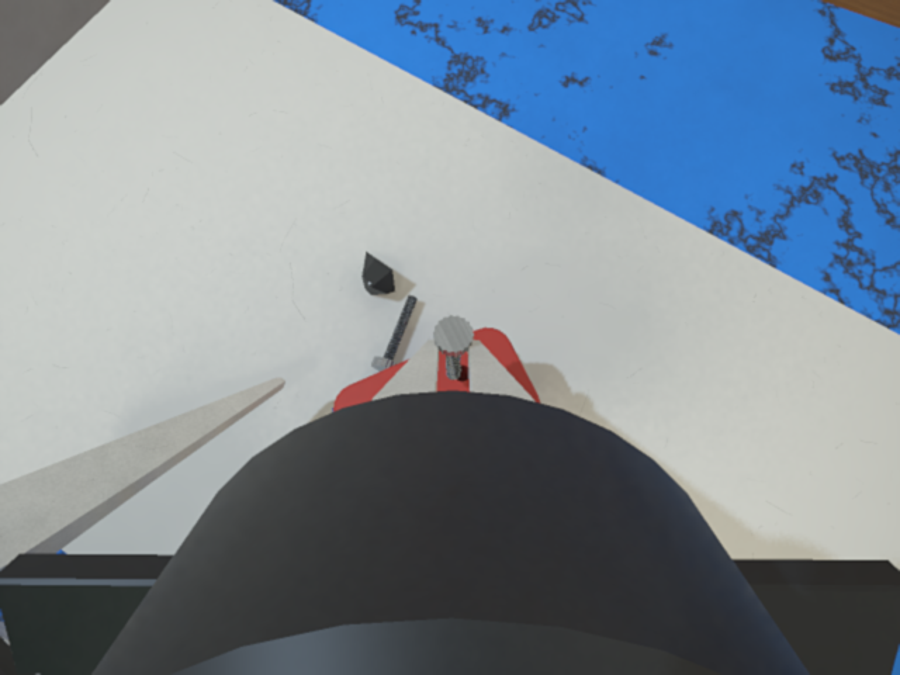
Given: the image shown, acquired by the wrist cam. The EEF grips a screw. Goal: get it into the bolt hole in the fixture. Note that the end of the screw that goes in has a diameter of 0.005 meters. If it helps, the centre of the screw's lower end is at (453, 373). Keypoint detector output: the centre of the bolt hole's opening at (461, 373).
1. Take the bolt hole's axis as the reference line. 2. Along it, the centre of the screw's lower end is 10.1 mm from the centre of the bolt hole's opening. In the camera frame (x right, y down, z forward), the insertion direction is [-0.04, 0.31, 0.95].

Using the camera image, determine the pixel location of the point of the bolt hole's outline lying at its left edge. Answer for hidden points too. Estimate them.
(453, 373)

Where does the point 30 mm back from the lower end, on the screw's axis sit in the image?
(453, 341)

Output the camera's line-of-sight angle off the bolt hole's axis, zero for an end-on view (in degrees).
15°

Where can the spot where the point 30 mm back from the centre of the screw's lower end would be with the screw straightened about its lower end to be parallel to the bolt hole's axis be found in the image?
(457, 348)

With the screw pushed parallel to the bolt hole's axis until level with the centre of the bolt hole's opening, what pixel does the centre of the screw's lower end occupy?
(452, 380)

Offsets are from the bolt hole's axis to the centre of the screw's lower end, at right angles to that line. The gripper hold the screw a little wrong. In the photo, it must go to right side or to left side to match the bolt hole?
Right side

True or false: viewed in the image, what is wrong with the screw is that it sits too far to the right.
False

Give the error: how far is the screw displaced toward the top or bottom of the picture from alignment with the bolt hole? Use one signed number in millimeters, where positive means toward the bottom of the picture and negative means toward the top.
+2.9 mm

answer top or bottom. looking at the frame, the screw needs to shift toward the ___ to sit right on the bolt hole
top

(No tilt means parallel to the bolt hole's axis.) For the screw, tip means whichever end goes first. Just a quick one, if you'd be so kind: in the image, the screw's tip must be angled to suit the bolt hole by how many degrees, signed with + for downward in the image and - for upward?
-4°

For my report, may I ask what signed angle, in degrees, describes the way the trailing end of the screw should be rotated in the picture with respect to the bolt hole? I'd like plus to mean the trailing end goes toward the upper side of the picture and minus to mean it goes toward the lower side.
-4°

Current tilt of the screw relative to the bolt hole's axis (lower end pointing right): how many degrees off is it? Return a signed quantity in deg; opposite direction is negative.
+2

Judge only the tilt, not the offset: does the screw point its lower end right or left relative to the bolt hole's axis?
right
